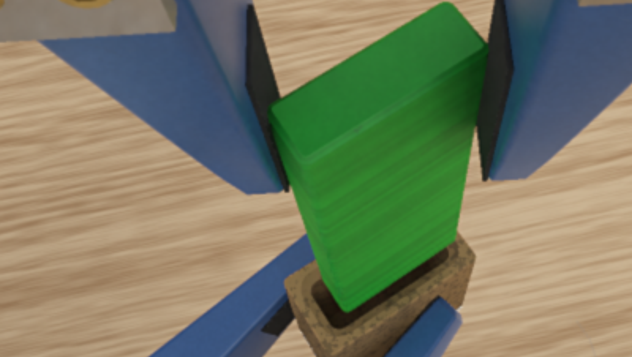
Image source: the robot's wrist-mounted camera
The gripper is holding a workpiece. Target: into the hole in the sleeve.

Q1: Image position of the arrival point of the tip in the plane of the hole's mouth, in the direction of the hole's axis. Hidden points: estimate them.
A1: (389, 266)
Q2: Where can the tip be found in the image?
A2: (389, 258)
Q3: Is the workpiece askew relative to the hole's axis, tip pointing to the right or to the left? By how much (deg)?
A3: Right, 1.4°
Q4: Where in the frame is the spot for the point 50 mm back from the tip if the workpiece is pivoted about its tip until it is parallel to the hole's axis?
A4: (392, 155)
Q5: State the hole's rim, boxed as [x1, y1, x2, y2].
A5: [305, 210, 454, 331]
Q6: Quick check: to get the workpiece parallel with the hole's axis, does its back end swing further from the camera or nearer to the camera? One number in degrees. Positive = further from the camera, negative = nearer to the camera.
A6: 3.0
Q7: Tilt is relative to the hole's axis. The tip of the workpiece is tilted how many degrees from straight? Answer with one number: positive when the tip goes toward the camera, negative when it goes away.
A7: -3.0°
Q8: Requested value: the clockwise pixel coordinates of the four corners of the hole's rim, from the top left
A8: (305, 285), (422, 210), (454, 253), (335, 331)
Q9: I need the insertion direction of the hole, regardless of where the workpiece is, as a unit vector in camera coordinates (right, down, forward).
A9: [0.03, 0.49, 0.87]
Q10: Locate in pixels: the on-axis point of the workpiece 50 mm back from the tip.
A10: (384, 170)
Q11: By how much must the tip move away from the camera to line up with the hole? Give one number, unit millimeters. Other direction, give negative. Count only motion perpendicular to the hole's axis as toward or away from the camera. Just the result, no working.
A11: -0.6
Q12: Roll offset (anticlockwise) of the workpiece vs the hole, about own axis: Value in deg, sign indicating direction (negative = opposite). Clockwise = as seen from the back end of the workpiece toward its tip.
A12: 0.1
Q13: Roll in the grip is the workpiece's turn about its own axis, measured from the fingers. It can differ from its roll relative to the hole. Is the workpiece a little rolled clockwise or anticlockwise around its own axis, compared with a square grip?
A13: Anticlockwise
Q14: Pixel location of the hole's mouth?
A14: (380, 269)
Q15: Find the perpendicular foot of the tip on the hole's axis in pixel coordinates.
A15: (380, 260)
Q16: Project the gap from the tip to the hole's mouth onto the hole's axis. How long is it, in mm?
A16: 5.8 mm
